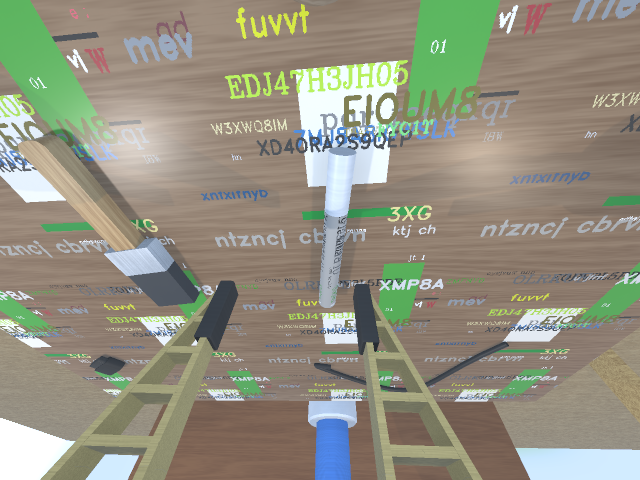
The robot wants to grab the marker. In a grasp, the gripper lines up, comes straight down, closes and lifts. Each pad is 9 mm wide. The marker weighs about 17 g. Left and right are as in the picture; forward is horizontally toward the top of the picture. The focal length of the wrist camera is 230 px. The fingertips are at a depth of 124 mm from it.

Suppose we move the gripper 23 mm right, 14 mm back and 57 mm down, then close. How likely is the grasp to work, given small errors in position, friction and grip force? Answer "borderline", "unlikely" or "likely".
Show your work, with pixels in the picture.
Open fingertips: (292, 242) and (374, 244)
Their height above the table: 8 mm
Way in: clear.
The fingers overlap it by 8 mm from their tips.
Width at the pads: 15 mm
Once gripped, the pads press on it about 5° from head-on.
Weight: about 17 g
Center of mass: (332, 244), 0 mm horizontally from the middle of where it's gripped
The pads can hold that.
Answer: likely
